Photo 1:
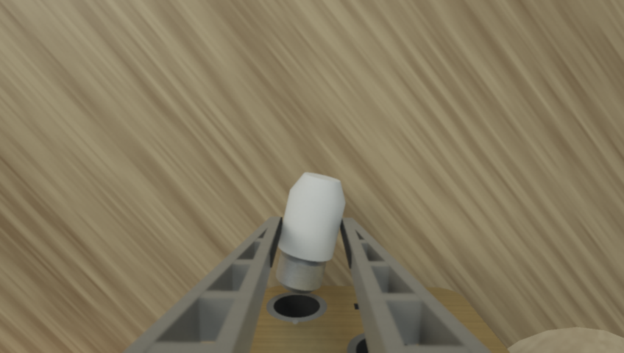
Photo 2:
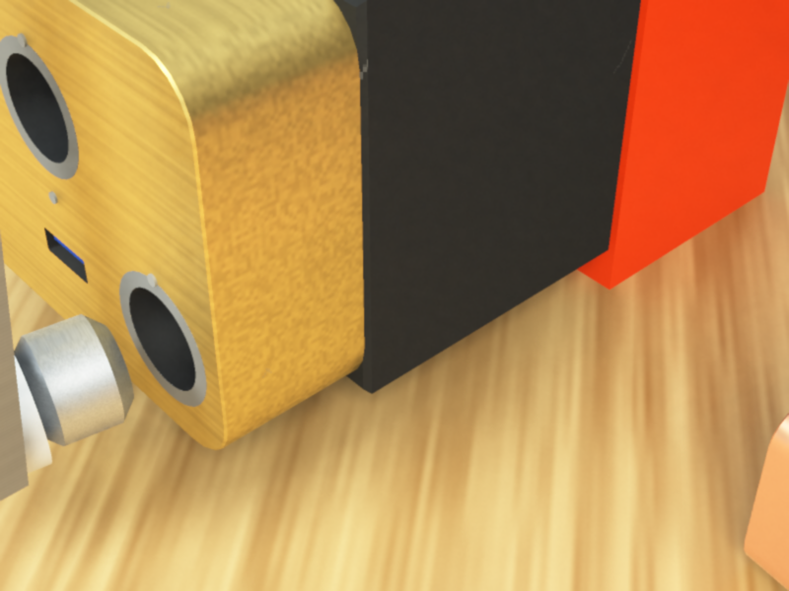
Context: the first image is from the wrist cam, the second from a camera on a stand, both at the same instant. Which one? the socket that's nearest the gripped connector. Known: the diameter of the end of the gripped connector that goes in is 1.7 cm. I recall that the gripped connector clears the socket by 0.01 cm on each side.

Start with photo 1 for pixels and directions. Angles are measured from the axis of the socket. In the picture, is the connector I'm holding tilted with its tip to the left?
Yes
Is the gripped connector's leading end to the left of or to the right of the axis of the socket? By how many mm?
0.0 mm
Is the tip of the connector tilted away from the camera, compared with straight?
No
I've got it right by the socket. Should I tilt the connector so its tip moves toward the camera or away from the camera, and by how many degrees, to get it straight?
Tip away from the camera, 2°
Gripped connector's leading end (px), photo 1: x=296, y=286
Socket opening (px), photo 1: x=296, y=305
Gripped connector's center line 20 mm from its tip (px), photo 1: x=308, y=234
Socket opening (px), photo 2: x=162, y=339
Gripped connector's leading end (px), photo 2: x=118, y=362
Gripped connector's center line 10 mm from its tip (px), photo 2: x=52, y=387
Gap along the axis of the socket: 7.7 mm
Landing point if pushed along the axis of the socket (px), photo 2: x=162, y=339
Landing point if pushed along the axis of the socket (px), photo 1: x=296, y=305
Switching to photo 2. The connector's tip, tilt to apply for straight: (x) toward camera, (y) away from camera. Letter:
y
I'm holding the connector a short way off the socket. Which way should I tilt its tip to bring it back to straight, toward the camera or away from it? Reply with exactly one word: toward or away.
away
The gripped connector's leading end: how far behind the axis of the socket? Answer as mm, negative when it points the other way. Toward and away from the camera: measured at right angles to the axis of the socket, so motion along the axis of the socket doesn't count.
0.0
